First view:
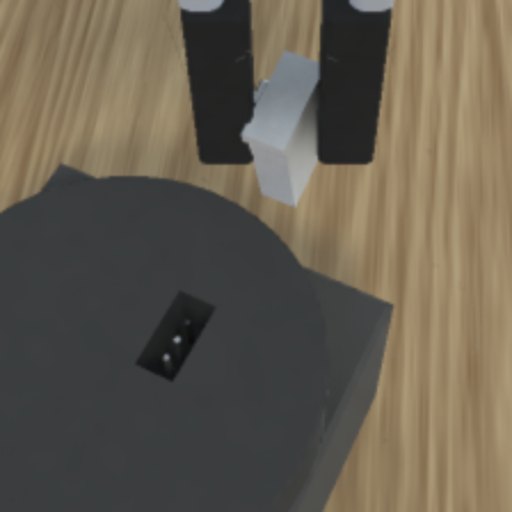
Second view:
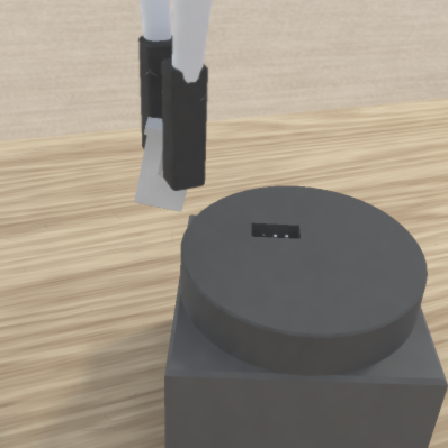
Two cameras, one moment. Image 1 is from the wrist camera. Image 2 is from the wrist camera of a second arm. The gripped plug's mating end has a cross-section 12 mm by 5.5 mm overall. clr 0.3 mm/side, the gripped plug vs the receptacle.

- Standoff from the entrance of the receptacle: 0.43 cm
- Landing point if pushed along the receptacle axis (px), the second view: (159, 216)
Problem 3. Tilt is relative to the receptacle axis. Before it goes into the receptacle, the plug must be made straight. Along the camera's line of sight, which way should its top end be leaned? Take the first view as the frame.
Away from the camera
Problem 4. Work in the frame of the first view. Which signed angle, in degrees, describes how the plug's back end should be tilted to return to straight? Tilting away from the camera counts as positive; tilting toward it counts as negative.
+9.5°
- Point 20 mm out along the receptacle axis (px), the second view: (282, 162)
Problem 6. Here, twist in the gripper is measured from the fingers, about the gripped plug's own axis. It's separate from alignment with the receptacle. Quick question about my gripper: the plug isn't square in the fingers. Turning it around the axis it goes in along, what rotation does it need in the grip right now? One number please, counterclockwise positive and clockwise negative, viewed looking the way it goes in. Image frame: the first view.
24.6°
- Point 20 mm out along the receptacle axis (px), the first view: (161, 266)
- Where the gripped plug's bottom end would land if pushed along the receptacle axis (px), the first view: (295, 183)
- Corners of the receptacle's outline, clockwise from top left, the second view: (251, 222), (299, 225), (300, 238), (251, 236)
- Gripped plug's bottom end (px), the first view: (295, 167)
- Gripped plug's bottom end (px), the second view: (159, 202)
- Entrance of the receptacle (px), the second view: (275, 230)
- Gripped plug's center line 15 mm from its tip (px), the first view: (287, 122)
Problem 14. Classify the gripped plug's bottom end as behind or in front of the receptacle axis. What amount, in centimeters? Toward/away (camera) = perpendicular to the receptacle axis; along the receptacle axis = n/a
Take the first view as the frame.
2.36 cm behind
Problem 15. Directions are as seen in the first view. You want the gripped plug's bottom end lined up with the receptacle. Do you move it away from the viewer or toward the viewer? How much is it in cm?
2.36 cm toward
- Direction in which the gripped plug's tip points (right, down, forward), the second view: [-0.27, 0.83, 0.48]
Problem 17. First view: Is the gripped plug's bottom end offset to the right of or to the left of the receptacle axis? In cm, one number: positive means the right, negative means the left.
1.91
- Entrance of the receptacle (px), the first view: (176, 335)
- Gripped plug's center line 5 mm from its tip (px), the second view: (162, 185)
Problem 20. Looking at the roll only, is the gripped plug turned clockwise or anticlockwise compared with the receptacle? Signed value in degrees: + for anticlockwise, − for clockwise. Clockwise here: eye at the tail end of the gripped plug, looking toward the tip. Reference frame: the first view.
0.9
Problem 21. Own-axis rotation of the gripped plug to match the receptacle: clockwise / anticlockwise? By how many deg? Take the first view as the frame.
0.9° clockwise
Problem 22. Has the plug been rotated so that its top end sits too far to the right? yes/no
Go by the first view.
no
